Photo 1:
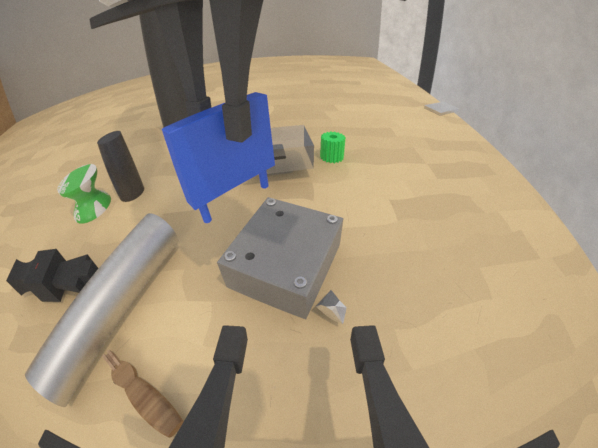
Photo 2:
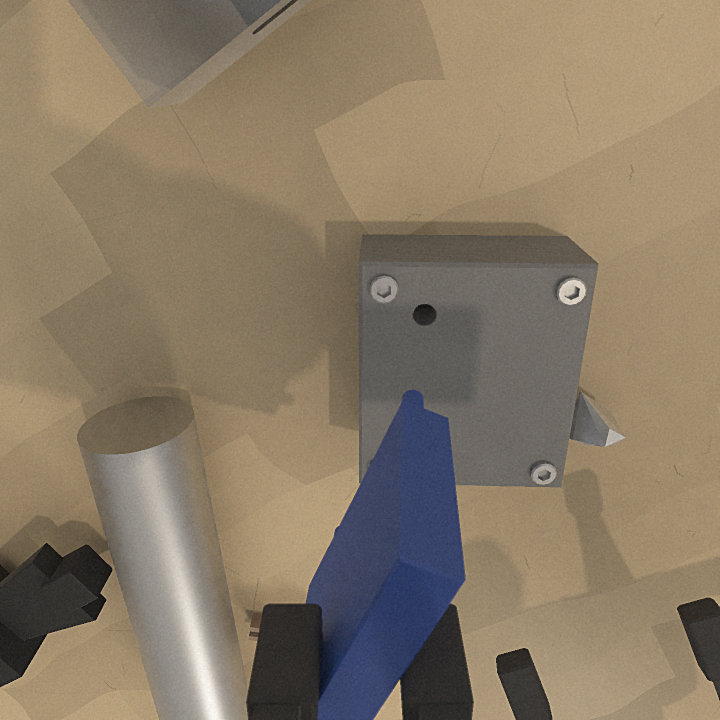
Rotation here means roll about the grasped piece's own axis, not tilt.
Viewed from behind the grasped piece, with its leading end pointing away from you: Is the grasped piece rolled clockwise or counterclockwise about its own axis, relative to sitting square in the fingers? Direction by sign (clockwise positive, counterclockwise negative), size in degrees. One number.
22
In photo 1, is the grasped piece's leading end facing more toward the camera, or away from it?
Away
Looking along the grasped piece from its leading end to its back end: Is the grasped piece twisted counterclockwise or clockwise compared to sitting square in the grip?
Counterclockwise
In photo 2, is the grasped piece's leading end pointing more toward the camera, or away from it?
Away
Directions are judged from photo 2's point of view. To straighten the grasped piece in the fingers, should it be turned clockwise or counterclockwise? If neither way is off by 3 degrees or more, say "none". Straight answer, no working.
Counterclockwise
